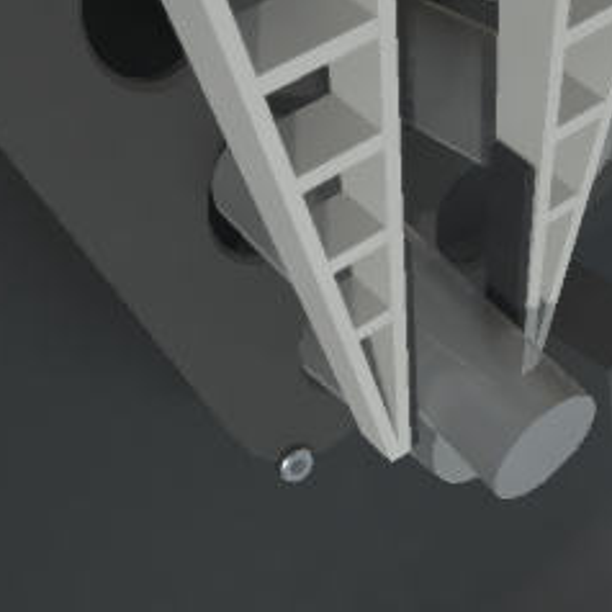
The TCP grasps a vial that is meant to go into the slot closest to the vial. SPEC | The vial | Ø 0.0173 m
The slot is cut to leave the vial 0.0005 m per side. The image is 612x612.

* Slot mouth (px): (264, 200)
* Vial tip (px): (258, 165)
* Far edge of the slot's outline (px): (303, 226)
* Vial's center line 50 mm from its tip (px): (479, 383)
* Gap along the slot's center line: 2.1 mm
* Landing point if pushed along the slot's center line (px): (250, 160)
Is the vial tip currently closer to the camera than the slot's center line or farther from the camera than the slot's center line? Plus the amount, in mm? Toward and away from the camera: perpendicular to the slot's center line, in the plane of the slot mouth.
Closer, 5.7 mm
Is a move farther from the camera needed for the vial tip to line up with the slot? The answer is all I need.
Yes
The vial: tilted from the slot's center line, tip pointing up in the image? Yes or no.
Yes
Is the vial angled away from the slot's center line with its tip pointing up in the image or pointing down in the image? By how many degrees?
Up, 9 deg
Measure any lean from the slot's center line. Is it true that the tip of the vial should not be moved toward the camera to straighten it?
Yes
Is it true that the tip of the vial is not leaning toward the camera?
No
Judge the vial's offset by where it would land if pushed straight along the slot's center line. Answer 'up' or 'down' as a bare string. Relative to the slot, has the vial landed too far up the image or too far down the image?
up
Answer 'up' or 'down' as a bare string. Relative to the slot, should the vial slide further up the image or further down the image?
down
